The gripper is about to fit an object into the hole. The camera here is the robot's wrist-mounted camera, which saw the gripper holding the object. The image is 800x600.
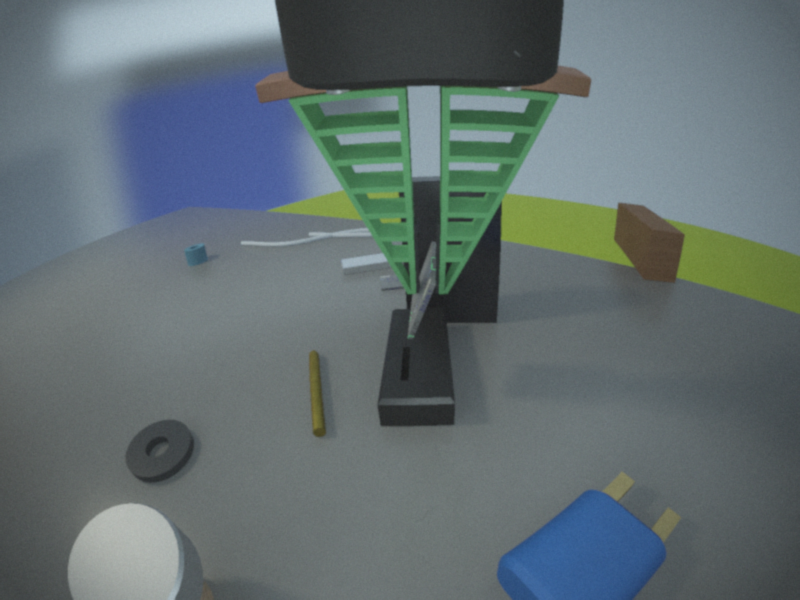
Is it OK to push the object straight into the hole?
No. Tilt the object's upper end 15.9° to the left and 21.7° further from the camera, pivoting on its lower end. Move the object 4.3 mm to the left and 1.3 mm nearer to the camera. Then push it straight in.
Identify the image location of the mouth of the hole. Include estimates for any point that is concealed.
(405, 362)
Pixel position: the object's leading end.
(412, 316)
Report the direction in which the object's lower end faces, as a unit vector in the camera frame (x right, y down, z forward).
[-0.22, 0.66, 0.72]
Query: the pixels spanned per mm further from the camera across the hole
1.3
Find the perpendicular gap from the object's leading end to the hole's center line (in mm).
4.5
